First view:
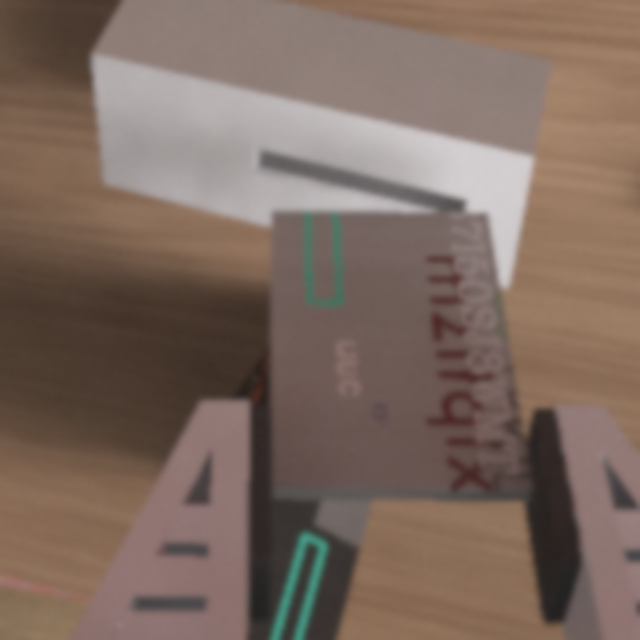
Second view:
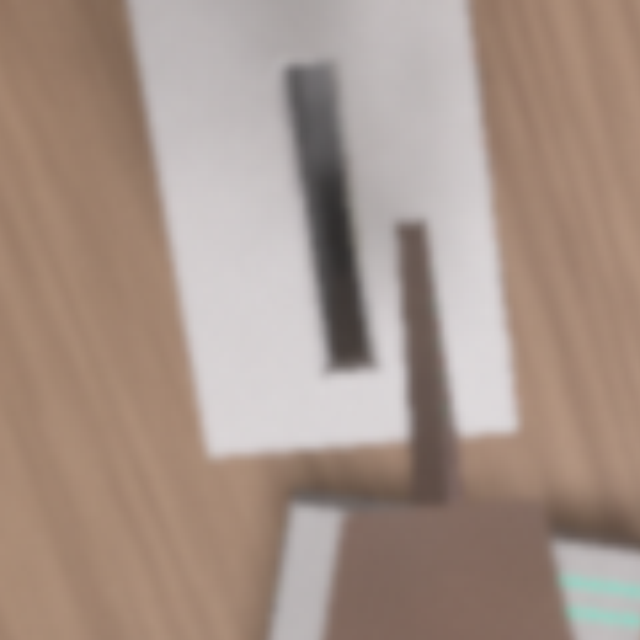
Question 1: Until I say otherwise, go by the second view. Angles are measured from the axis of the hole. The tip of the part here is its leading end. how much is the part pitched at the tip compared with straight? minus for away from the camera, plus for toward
+17°
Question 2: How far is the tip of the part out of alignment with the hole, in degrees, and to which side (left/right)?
2 degrees, left
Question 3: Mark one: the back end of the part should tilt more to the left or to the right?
left
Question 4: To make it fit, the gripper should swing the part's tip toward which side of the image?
Right
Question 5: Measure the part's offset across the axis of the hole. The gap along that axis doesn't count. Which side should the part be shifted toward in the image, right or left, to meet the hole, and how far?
Left, 7.1 mm
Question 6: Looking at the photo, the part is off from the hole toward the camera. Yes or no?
No
